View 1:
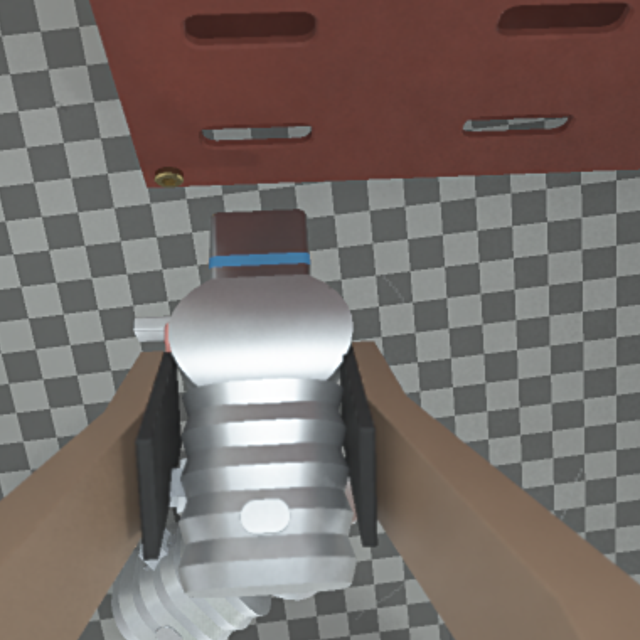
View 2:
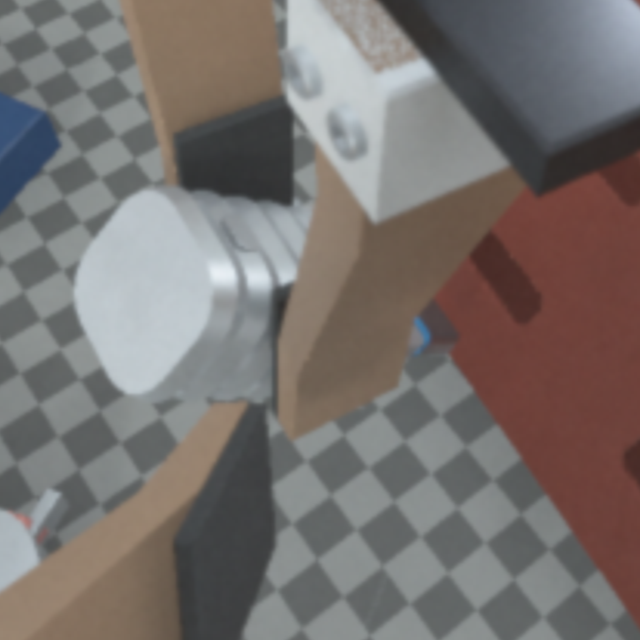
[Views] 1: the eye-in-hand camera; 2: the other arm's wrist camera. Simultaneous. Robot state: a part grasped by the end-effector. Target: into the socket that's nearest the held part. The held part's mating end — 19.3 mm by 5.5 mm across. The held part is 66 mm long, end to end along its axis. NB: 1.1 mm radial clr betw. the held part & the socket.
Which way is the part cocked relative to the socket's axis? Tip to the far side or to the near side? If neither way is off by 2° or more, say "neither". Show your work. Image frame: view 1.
If it were straight, the part would be seen about 62° from end-on
It's seen about 63° from end-on
Its back end leans 63 - 62 = 1° to the far side, so its tip points to the near side
Answer: neither
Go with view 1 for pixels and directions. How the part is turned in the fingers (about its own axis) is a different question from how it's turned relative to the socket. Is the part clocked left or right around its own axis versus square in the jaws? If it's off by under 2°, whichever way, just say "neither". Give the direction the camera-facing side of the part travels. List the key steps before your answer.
Across its tip, its midline runs from (212, 218) to (304, 214)
Square in the fingers, that would run from (212, 218) to (304, 214)
So it's rolled about 0°
Answer: neither
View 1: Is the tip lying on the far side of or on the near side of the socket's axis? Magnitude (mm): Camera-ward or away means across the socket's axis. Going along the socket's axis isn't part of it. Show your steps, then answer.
View 1: tip at (258, 216), socket at (256, 136)
View 2: tip at (426, 310), socket at (500, 275)
Let g be the gap along the axis, d the offset away from view 1's camera, and s the offset to the right in view 1
s ≈ -0.1 mm
In view 1 it looks 16.0 mm out along the axis: 0.84 g + 0.55 d = 16.0
In view 2 it looks 8.1 mm across the axis (down is positive): 0.75 d + 0.66 s = 8.1
Solving: g = 11.9 mm, d = 10.9 mm
Answer: 10.9 mm to the far side
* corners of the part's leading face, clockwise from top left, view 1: (211, 212), (304, 208), (304, 220), (213, 224)
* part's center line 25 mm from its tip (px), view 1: (261, 338)
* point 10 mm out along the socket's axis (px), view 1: (258, 180)
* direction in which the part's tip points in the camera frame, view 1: [-0.05, -0.85, 0.53]
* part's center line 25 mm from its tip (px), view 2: (336, 304)
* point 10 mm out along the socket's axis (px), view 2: (470, 271)
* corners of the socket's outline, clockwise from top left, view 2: (482, 221), (545, 302), (518, 330), (458, 249)
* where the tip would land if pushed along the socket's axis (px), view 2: (464, 313)
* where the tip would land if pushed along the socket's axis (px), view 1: (257, 165)
